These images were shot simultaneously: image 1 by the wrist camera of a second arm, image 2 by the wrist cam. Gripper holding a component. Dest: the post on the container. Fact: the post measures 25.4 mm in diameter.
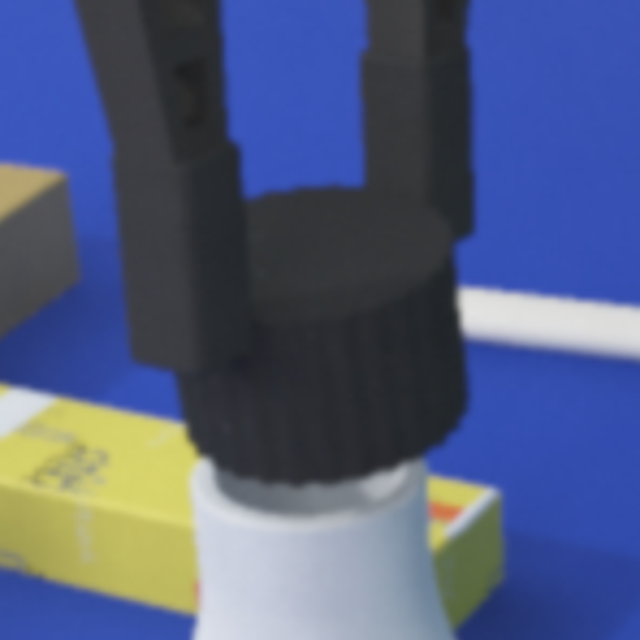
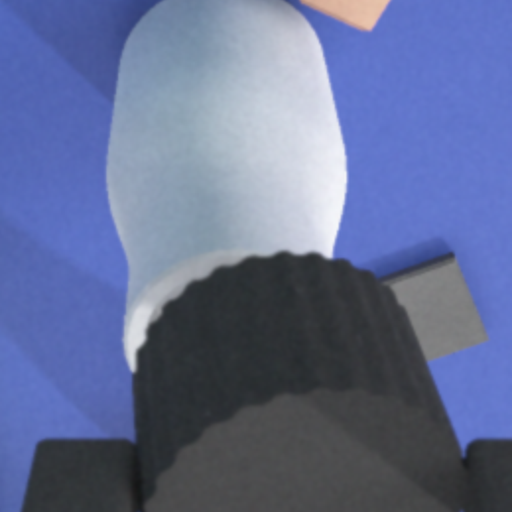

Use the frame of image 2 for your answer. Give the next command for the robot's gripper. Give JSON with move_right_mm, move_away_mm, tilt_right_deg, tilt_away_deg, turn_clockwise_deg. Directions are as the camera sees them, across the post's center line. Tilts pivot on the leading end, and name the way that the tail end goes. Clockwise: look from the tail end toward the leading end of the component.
{"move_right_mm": -4.3, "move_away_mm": 5.8, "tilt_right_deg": -6, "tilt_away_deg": 0, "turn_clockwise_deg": 0}
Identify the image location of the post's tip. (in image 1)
[309, 470]
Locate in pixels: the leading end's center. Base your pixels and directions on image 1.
[327, 410]
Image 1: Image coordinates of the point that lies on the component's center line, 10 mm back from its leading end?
[314, 324]
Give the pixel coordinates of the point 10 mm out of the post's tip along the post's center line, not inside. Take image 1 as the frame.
[302, 386]
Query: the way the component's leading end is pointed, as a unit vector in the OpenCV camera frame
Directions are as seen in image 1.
[0.06, 0.78, 0.62]
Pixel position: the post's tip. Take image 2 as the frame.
[234, 341]
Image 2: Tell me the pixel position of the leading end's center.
[275, 366]
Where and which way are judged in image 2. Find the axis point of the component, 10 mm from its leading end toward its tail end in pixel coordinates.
[292, 443]
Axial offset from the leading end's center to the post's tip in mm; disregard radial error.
10.3 mm
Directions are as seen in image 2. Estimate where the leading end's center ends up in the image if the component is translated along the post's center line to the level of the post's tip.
[269, 299]
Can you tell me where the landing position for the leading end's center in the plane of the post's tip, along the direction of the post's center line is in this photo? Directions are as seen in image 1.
[333, 498]
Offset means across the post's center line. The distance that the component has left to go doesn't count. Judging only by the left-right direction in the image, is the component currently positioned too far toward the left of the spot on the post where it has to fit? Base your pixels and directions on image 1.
No
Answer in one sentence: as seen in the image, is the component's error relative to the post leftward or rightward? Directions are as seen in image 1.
Its error is rightward.
